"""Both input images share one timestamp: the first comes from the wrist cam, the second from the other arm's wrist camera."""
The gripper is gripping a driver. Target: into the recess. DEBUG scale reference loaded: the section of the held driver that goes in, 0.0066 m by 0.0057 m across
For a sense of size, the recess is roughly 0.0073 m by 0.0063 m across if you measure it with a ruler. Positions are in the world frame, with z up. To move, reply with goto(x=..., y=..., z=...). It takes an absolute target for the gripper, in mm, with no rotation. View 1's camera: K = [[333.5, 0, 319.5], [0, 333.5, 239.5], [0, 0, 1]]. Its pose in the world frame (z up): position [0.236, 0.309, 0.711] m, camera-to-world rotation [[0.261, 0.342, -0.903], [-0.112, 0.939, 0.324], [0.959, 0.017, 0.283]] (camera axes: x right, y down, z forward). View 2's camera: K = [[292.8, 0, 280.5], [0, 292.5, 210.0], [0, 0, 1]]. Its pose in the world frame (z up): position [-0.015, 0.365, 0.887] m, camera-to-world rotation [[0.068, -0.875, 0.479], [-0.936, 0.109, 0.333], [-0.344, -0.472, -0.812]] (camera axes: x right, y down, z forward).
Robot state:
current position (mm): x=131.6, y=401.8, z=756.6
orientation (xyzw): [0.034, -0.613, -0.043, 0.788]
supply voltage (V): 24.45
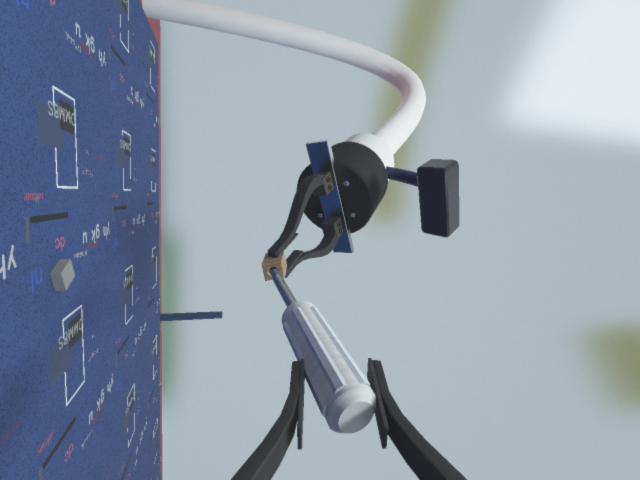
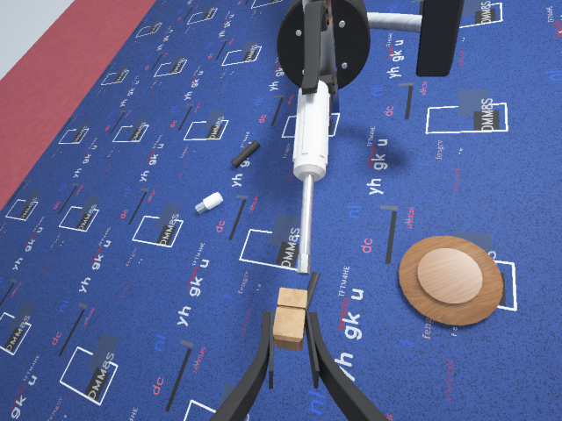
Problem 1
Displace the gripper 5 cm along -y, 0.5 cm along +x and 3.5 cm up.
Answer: goto(x=136.6, y=351.8, z=791.6)

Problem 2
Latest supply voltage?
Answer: 24.45 V

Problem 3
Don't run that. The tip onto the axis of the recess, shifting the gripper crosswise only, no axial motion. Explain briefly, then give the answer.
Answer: Now at x=131.6, y=401.8, z=756.6
Move by x=-0.4, y=4.2, z=-1.7
x: 131.6 - 0.4 = 131.2
y: 401.8 + 4.2 = 406.0
z: 756.6 - 1.7 = 754.9
Answer: goto(x=131.2, y=406.0, z=754.9)
